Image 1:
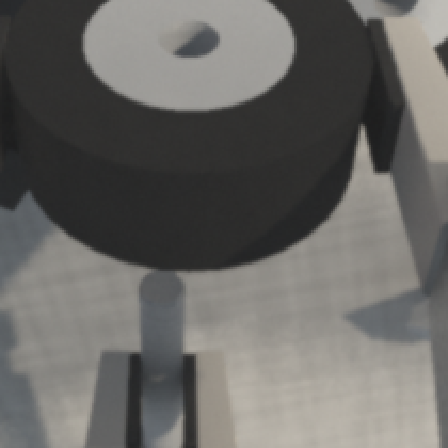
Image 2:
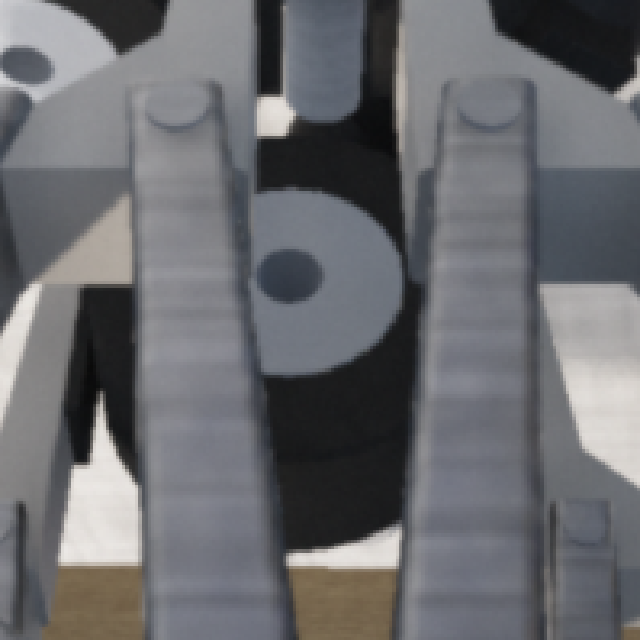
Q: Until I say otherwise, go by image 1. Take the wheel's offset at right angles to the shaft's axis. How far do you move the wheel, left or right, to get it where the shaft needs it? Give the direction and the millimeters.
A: 4 mm left

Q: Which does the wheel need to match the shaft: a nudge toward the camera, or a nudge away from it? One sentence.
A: It needs a nudge toward the camera.

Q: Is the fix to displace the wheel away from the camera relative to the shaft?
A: No
